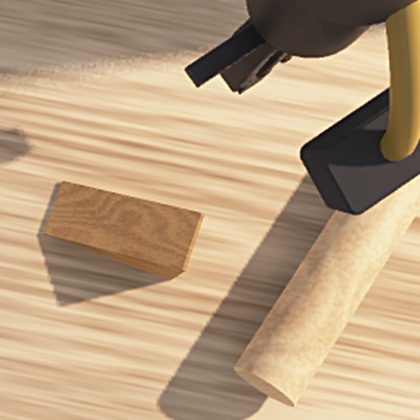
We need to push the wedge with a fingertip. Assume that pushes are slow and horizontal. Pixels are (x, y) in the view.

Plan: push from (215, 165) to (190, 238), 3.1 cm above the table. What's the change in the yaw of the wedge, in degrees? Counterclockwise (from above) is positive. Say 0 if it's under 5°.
-27
